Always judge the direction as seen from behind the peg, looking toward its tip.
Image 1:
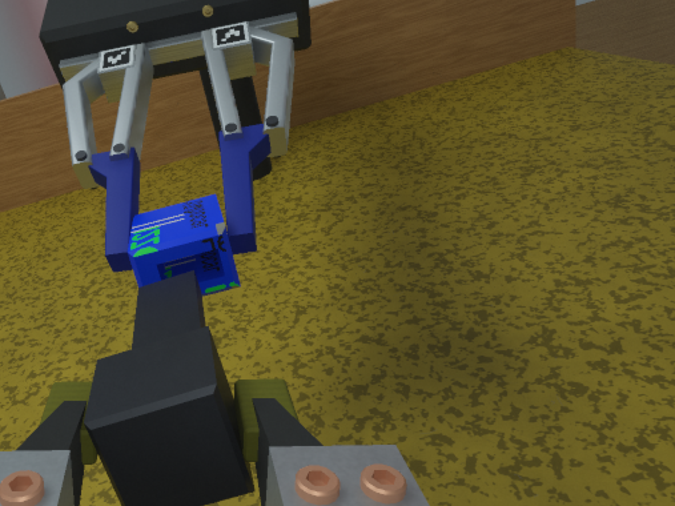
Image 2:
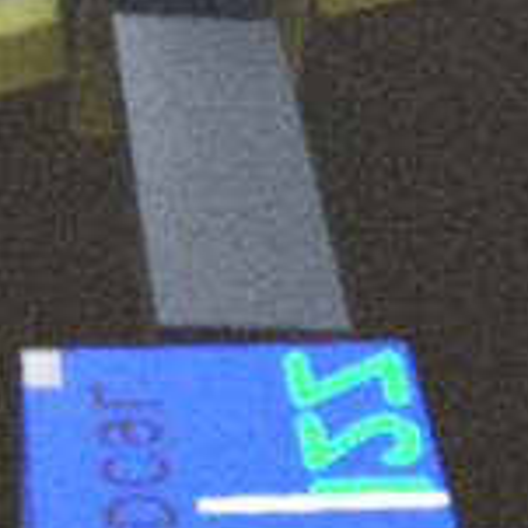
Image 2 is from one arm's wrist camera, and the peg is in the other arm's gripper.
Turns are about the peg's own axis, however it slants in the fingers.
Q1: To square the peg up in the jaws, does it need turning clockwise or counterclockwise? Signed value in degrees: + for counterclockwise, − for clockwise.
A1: -18

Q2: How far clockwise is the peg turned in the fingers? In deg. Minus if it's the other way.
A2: -18
